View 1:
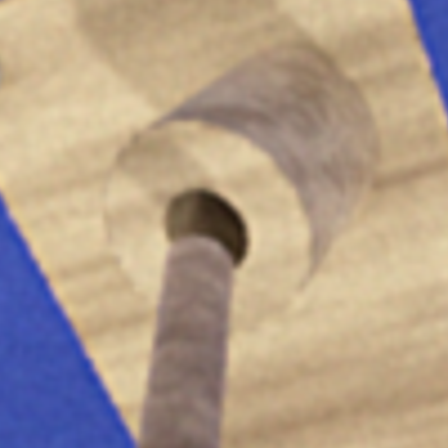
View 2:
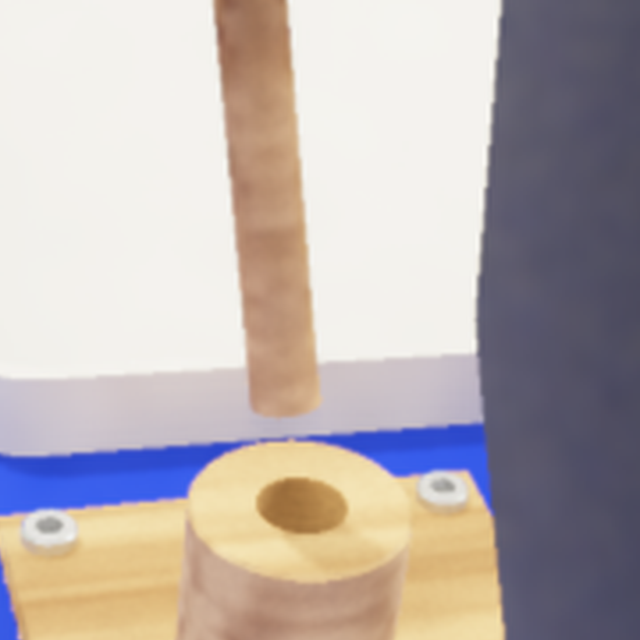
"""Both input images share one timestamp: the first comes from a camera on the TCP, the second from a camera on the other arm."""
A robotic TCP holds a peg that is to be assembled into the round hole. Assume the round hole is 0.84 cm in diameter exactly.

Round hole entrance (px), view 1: x=207, y=232
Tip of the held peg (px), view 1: x=200, y=267
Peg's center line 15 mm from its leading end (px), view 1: x=189, y=359
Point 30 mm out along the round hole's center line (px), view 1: x=101, y=340
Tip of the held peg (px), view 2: x=285, y=404
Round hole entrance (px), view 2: x=302, y=505
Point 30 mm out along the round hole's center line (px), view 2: x=337, y=221
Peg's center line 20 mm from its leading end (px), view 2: x=266, y=186
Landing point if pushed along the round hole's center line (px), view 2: x=274, y=503
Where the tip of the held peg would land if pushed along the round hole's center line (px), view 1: x=232, y=232

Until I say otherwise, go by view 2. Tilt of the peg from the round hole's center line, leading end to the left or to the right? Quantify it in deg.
11° right

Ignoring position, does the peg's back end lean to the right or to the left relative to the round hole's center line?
Left

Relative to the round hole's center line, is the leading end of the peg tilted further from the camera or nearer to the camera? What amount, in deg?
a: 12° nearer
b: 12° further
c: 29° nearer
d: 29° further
a

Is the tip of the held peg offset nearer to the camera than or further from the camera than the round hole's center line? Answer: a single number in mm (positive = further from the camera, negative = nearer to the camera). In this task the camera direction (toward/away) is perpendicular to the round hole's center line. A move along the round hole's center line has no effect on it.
0

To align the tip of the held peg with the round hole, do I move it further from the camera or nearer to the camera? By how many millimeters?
0 mm

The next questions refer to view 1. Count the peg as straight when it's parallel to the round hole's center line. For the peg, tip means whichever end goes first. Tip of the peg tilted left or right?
Left

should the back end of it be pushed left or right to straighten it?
left
